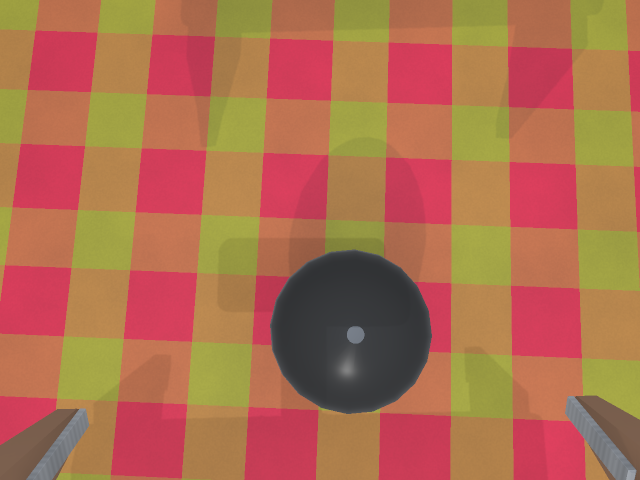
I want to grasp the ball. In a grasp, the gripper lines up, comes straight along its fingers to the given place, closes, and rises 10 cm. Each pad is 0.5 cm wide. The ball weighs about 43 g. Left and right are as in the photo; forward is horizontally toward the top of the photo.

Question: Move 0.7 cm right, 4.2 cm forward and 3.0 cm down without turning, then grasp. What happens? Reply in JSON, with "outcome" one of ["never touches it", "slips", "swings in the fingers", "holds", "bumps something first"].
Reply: {"outcome": "never touches it"}

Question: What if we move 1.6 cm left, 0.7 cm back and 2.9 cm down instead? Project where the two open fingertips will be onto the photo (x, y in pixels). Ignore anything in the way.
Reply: [80, 419] and [458, 409]

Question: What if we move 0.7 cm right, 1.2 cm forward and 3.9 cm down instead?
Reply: [177, 345] and [522, 336]

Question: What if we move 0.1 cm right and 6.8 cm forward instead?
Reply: [108, 125] and [548, 113]
